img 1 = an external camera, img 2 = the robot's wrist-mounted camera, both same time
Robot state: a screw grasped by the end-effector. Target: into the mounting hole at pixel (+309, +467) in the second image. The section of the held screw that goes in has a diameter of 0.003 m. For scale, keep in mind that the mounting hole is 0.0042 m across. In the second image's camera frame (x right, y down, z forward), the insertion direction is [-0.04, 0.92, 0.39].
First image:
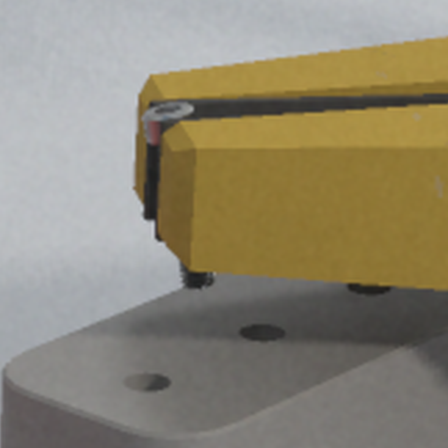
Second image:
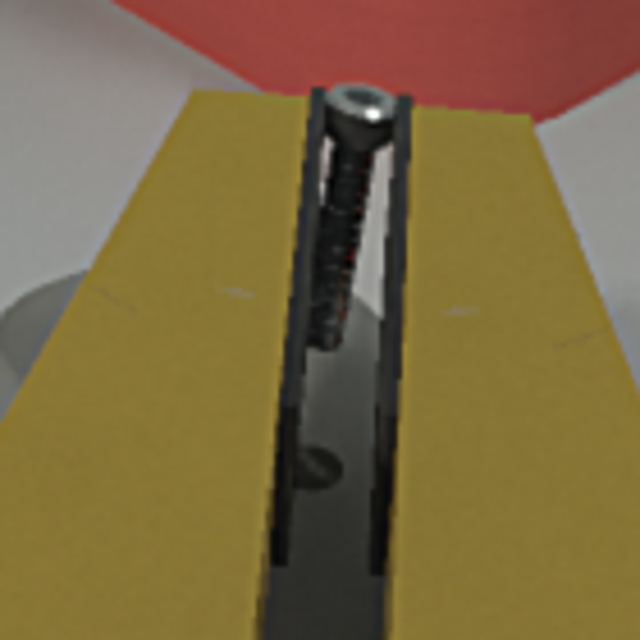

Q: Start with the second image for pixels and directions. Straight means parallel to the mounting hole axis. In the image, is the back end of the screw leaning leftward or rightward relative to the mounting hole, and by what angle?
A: Rightward, 6°
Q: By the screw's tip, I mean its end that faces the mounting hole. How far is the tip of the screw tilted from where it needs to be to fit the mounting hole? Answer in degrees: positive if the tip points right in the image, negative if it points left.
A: -6°
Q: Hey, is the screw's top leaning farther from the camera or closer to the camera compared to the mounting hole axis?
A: farther
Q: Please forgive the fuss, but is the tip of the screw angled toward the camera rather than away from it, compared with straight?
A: Yes
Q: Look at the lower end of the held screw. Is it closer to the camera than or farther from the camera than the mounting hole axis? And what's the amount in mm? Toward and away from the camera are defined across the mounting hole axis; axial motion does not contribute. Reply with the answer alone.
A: farther, 6.0 mm
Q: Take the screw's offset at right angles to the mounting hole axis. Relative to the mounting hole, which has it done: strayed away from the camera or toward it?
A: away
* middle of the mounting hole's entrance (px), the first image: (262, 332)
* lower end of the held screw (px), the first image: (198, 285)
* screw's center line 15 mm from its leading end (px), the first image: (170, 126)
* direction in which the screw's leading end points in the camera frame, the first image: [0.15, 0.97, 0.19]
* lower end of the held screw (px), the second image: (319, 341)
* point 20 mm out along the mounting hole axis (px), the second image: (327, 195)
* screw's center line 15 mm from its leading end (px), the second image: (358, 120)
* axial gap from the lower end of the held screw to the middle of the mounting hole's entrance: 4.9 mm
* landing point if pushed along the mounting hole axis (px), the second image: (315, 404)
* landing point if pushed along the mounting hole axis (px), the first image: (196, 336)
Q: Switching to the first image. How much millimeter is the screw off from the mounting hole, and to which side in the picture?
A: 5.9 mm to the left
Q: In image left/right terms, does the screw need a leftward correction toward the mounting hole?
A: No
